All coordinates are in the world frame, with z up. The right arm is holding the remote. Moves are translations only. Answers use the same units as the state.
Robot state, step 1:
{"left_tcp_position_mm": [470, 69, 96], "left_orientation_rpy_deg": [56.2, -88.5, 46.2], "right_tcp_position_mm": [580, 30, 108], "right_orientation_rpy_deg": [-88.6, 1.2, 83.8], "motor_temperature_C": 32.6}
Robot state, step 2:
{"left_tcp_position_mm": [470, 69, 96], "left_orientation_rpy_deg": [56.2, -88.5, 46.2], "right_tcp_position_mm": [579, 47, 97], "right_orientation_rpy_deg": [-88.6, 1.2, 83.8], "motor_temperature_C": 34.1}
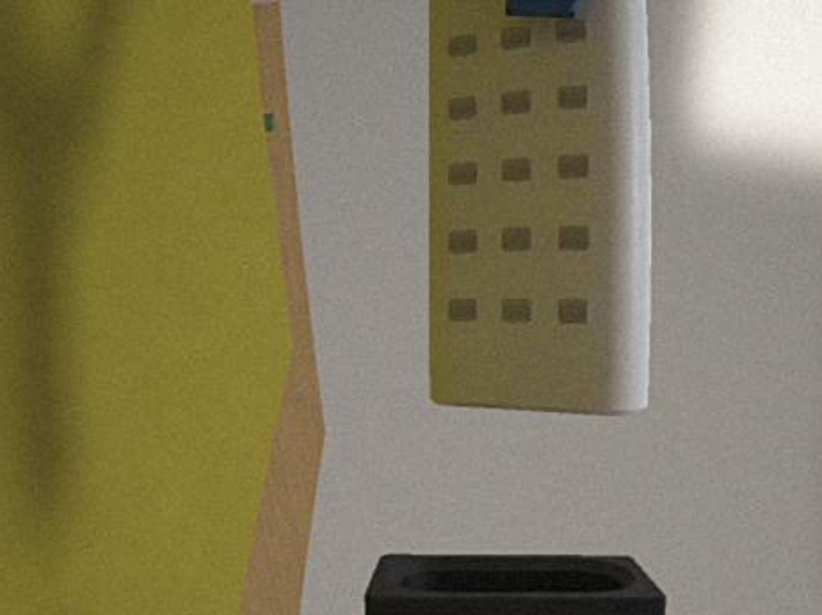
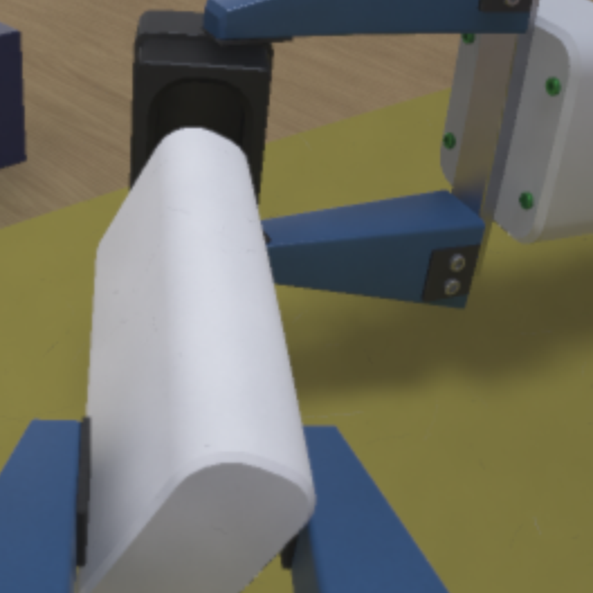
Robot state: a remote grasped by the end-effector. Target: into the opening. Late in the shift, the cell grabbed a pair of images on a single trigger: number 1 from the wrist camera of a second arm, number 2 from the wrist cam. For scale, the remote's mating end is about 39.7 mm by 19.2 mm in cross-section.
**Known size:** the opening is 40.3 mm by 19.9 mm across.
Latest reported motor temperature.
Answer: 34.1 C
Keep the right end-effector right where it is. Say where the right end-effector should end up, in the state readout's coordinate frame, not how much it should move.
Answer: [579, 47, 97]
